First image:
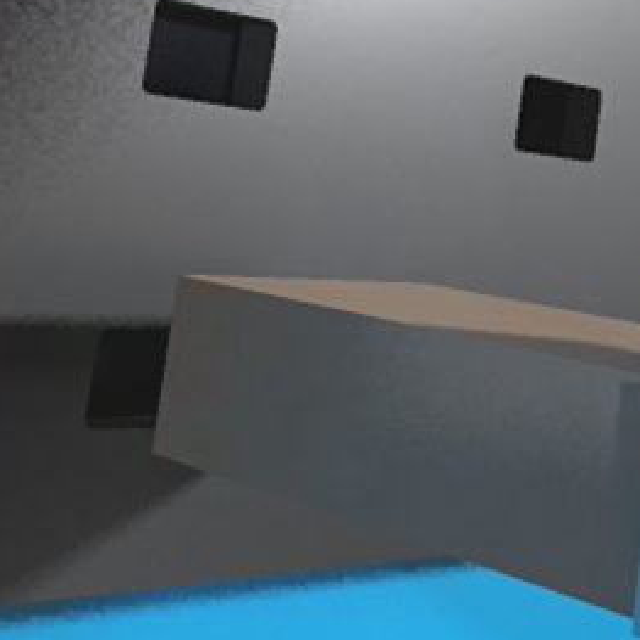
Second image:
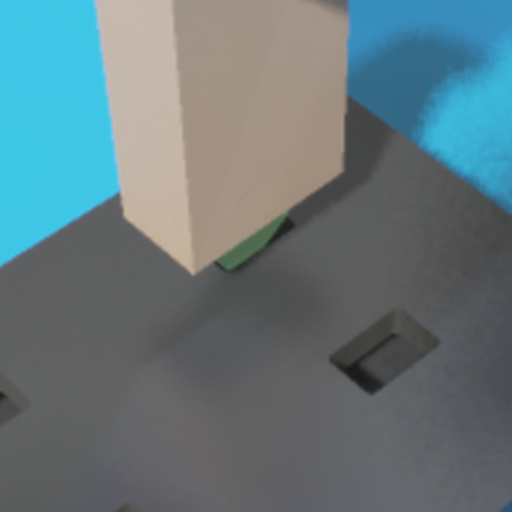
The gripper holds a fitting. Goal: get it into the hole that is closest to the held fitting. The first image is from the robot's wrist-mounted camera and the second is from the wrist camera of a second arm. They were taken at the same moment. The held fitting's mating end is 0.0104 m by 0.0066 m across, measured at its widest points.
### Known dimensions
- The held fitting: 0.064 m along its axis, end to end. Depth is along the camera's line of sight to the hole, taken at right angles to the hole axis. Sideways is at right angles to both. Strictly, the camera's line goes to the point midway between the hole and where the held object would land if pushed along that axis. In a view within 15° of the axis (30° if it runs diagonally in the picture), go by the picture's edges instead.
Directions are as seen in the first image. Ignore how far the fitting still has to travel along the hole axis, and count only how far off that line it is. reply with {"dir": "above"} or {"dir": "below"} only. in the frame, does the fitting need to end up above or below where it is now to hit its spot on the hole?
{"dir": "below"}

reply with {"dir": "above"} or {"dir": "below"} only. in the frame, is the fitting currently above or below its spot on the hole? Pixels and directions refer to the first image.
{"dir": "above"}

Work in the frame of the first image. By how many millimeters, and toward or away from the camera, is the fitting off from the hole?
2.6 mm away from the camera.

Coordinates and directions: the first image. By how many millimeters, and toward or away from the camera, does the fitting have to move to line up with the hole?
2.6 mm toward the camera.

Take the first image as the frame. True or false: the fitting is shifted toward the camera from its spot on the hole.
False
